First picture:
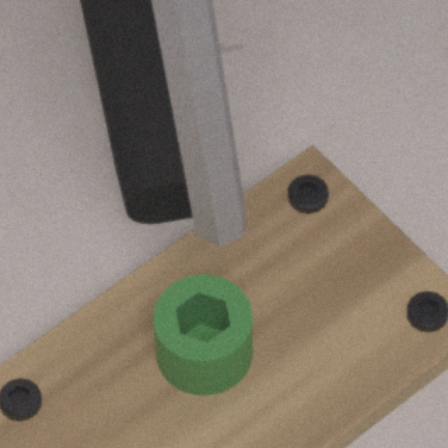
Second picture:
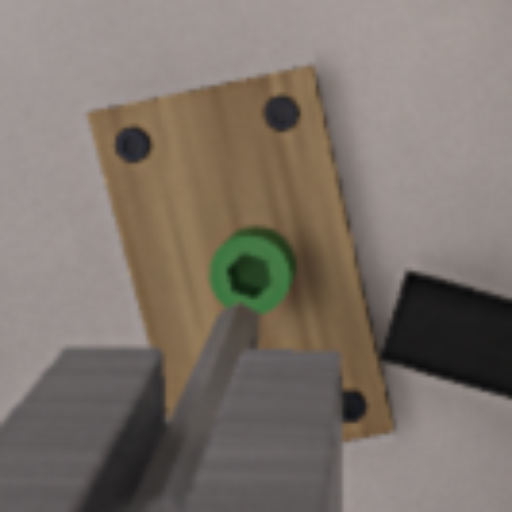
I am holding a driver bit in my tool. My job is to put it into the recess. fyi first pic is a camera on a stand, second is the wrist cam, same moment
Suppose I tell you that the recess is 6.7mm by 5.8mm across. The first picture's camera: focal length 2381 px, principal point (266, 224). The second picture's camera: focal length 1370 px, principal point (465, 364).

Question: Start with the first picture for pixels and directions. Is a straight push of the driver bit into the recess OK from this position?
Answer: No. Tilt the driver bit's tail end 5° right and 3° towards the camera, pivoting on its tip. Turn it 13° counterclockwise, as seen from its tail end. Shift the driver bit 2.4 mm left and 2.1 mm towards the camera. Then guide it straight in.
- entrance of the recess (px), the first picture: (202, 317)
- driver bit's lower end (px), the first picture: (221, 225)
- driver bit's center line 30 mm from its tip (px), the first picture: (191, 51)
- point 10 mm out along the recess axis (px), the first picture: (201, 271)
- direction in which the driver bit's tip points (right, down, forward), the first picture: [0.08, 0.57, 0.82]
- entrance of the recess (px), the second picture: (249, 276)
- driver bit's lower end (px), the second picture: (239, 324)
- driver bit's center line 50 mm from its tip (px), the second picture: (205, 420)
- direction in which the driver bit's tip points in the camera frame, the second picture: [-0.10, -0.20, 0.97]
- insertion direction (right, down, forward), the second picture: [-0.02, -0.26, 0.97]
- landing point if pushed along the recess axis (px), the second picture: (256, 297)
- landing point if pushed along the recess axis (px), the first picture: (223, 300)

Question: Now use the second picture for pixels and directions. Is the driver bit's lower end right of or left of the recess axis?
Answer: right

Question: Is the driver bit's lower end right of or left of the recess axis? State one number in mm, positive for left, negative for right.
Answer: -0.8
